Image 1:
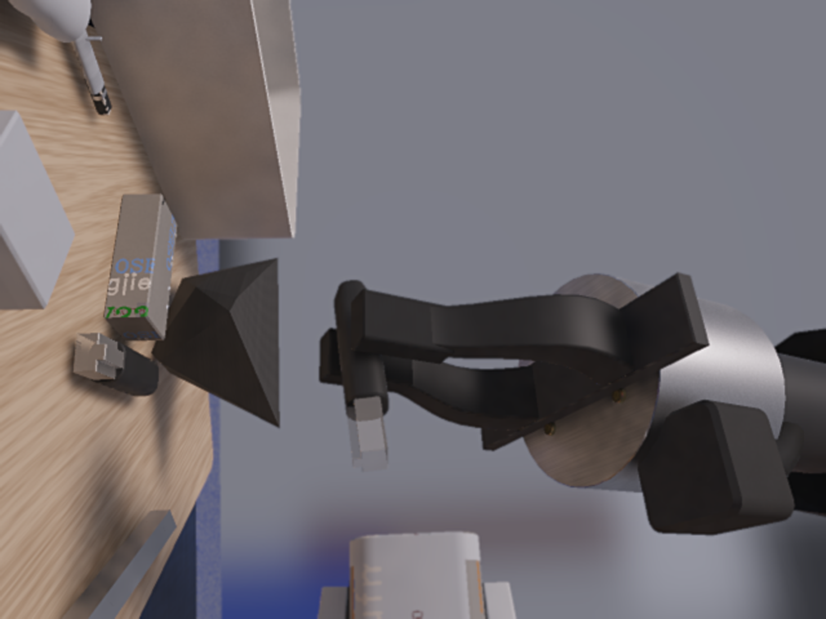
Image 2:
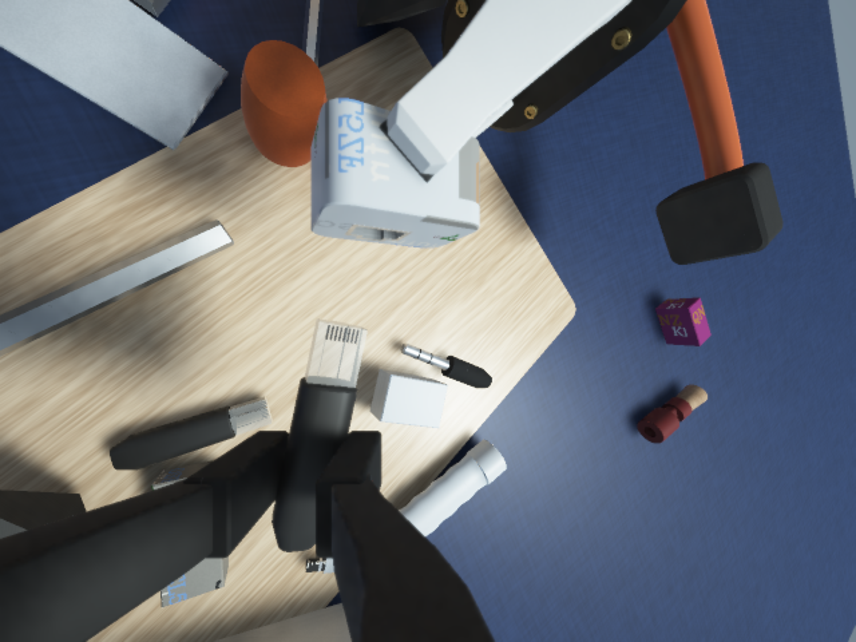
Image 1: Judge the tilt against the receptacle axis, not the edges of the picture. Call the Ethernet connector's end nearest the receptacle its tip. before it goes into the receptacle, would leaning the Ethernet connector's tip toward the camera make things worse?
yes

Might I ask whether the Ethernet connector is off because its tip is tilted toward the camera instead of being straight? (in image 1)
Yes

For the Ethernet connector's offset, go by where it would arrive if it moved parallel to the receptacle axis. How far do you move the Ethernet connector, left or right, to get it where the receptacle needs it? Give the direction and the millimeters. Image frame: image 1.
4.7 mm right

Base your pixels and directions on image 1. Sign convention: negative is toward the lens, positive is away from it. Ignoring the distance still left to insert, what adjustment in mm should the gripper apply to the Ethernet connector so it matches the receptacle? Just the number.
-7.8

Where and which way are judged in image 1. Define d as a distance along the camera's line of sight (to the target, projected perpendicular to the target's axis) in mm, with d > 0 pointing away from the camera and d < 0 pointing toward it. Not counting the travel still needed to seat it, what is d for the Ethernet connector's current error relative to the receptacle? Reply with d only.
7.8

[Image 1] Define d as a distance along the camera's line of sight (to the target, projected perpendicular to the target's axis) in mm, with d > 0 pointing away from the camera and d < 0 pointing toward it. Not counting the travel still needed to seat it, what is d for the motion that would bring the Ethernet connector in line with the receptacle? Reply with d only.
-7.8

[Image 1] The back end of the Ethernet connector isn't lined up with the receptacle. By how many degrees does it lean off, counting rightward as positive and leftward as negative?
-6°

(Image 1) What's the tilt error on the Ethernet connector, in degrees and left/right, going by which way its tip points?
6° right
